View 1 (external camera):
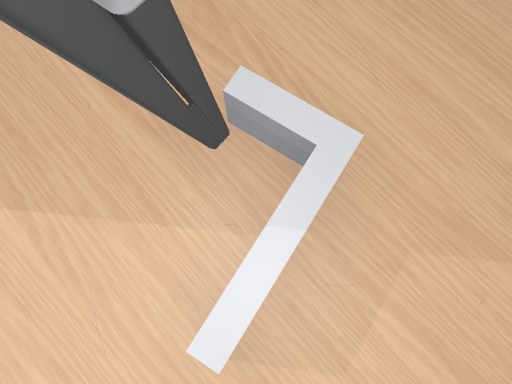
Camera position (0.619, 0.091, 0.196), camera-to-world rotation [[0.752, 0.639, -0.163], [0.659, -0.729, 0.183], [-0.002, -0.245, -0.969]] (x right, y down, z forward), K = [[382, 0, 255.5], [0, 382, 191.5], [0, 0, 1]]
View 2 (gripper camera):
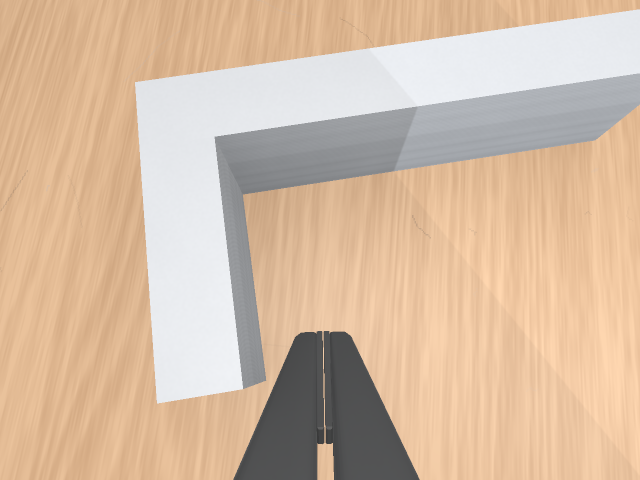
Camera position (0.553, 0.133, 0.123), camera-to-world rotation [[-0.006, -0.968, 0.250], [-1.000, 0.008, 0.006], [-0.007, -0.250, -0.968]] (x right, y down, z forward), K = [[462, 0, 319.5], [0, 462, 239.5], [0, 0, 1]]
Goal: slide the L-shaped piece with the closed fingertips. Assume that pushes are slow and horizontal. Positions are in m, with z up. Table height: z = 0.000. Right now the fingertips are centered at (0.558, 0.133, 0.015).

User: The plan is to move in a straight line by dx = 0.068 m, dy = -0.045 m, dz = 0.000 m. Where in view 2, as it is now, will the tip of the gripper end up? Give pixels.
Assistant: (492, 76)

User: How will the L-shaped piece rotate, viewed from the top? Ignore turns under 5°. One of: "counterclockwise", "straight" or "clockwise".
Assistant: counterclockwise
